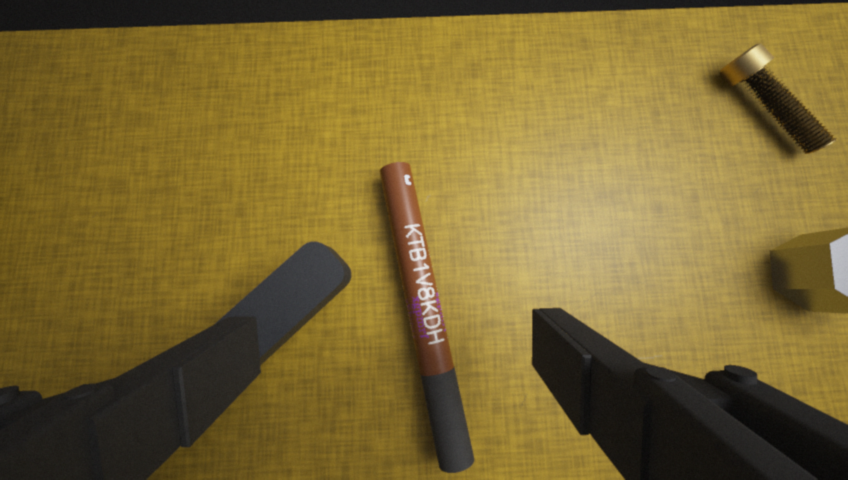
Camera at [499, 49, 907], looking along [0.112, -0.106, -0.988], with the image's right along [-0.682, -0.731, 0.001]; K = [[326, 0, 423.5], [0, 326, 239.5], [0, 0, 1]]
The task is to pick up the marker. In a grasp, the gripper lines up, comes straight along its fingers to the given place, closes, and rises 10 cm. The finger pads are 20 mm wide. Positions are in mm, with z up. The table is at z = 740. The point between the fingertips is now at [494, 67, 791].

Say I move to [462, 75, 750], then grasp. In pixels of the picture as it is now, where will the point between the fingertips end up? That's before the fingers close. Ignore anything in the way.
[438, 392]

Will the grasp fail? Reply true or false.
false
